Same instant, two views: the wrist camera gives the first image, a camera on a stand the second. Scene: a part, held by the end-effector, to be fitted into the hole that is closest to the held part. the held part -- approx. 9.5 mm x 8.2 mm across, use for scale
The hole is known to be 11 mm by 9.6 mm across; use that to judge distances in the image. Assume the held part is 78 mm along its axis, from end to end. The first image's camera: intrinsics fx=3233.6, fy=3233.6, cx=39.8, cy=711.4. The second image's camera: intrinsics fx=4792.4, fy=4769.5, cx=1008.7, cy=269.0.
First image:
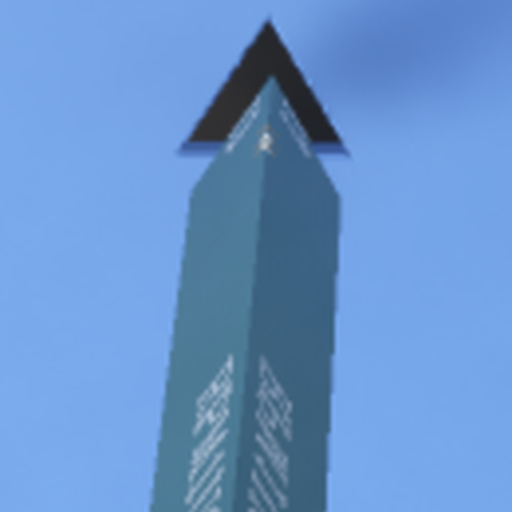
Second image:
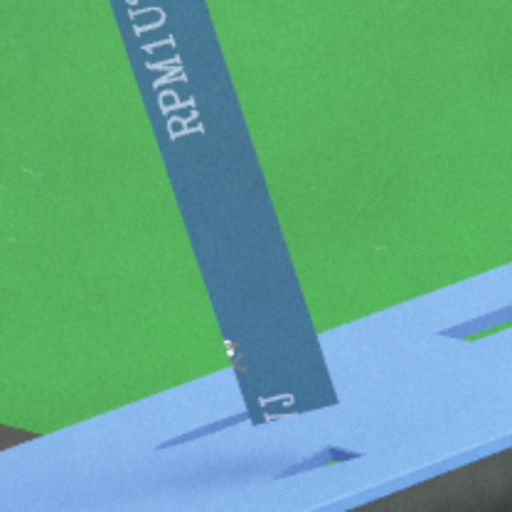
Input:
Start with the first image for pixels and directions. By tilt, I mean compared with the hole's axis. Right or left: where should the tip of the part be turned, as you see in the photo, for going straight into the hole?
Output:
left

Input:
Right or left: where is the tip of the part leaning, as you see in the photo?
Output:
right

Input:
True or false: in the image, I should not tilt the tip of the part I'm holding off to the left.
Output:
False
